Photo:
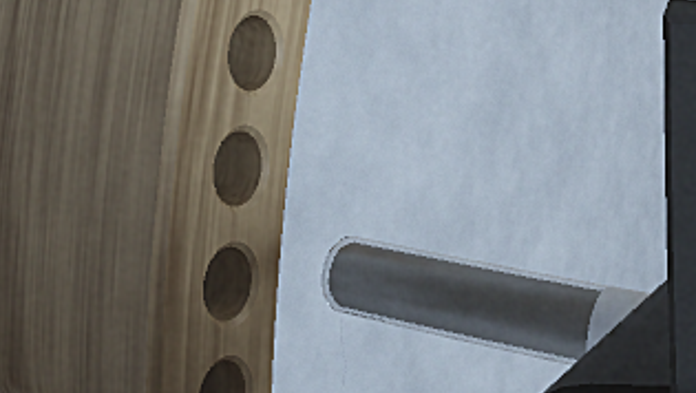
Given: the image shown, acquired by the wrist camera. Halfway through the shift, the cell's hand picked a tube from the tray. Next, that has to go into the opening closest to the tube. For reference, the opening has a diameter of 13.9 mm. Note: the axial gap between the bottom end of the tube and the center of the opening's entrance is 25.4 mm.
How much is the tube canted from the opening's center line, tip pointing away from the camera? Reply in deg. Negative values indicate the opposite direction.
-2
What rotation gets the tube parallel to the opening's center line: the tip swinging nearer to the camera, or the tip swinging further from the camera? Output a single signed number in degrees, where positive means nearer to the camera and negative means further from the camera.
-2
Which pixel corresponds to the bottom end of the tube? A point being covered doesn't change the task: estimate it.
[341, 272]
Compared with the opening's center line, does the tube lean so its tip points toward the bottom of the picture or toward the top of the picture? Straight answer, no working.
up
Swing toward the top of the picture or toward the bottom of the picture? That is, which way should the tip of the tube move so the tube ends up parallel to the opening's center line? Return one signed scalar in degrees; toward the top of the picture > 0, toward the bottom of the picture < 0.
-2
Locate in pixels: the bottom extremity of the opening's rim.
[225, 322]
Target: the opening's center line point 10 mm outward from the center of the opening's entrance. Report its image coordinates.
[271, 293]
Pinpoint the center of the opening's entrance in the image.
[232, 285]
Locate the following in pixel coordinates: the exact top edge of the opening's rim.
[238, 247]
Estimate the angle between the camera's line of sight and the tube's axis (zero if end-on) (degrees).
57
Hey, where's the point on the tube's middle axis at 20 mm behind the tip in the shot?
[440, 294]
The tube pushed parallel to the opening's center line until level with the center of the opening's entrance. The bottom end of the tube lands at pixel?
[234, 252]
